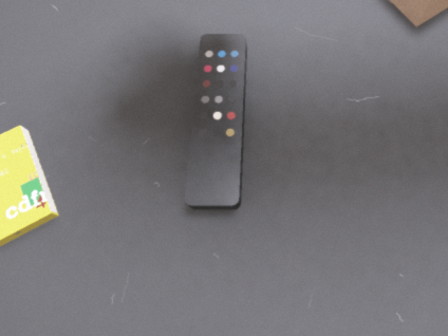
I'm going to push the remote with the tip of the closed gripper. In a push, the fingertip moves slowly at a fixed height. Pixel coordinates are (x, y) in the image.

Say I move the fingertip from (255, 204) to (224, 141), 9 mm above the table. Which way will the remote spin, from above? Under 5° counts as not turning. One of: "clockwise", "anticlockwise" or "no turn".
clockwise
